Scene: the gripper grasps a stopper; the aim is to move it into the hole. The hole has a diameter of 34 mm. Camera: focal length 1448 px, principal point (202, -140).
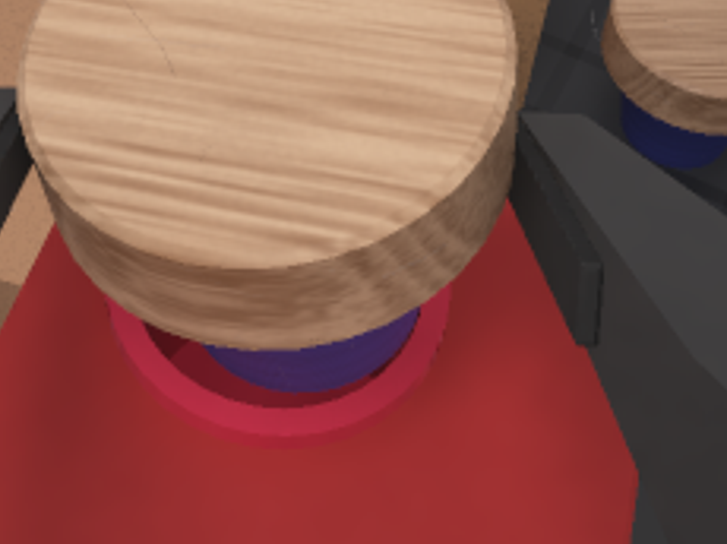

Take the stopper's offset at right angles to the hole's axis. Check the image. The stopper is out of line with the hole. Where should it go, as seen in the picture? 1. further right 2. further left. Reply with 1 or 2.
2
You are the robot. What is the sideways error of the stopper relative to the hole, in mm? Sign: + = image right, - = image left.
+3.0 mm
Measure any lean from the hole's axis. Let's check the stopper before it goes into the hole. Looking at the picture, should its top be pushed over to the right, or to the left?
Right
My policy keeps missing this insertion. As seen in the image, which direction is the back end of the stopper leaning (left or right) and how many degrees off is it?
Left, 8 degrees
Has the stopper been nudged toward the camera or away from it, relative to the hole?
Toward it
